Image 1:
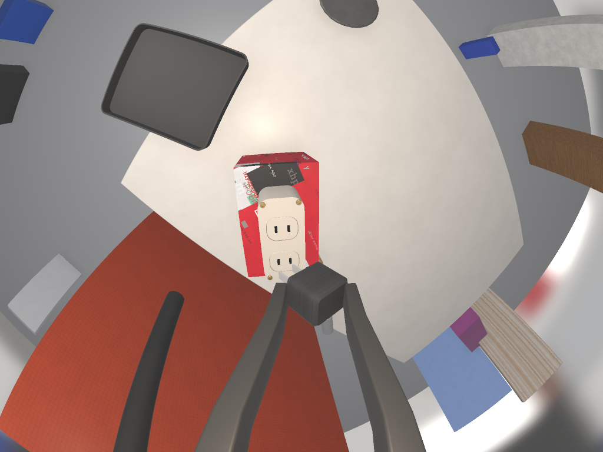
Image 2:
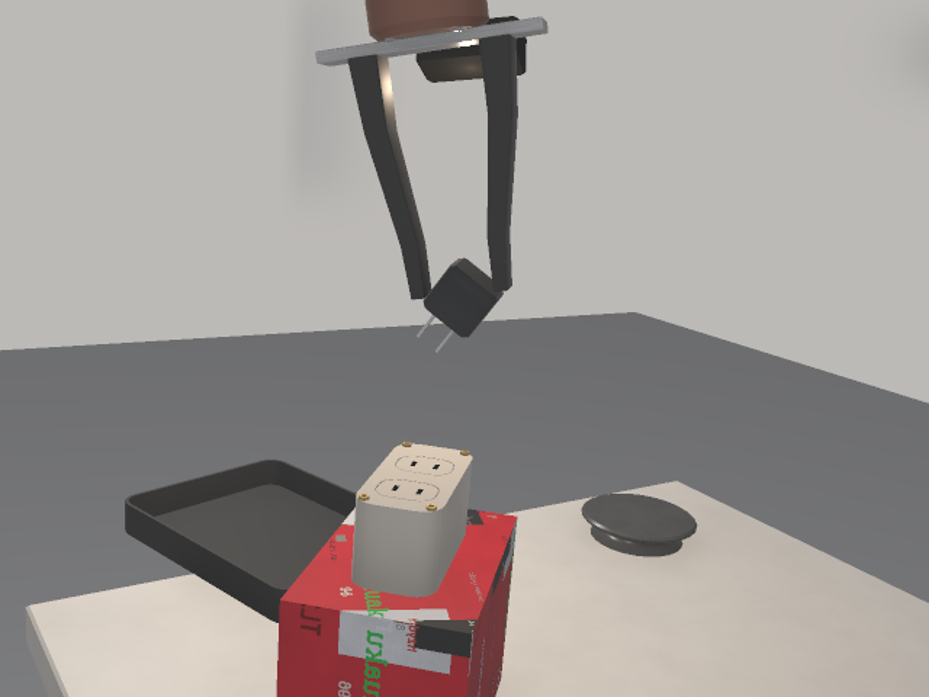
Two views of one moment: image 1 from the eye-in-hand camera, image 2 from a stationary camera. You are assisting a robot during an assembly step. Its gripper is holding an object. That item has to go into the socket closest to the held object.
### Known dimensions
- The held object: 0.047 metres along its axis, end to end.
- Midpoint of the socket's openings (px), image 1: (282, 229)
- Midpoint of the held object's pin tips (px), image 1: (286, 270)
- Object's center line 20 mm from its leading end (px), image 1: (304, 284)
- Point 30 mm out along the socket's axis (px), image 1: (285, 243)
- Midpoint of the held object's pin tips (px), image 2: (427, 343)
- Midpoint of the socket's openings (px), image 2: (424, 465)
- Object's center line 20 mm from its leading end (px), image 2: (449, 315)
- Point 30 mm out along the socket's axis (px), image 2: (428, 413)
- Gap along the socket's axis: 69 mm
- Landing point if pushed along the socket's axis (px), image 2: (418, 465)
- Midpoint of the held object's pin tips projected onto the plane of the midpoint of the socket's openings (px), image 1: (279, 231)
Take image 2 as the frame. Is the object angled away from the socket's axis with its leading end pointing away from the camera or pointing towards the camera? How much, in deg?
11° away
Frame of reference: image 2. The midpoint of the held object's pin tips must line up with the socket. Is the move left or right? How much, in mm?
3 mm right
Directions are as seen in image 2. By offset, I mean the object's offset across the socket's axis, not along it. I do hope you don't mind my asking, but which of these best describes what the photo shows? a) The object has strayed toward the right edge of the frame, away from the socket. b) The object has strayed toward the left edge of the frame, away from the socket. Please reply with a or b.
b
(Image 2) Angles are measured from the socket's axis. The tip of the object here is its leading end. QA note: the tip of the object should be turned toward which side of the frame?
Right
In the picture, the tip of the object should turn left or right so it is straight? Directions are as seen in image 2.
right
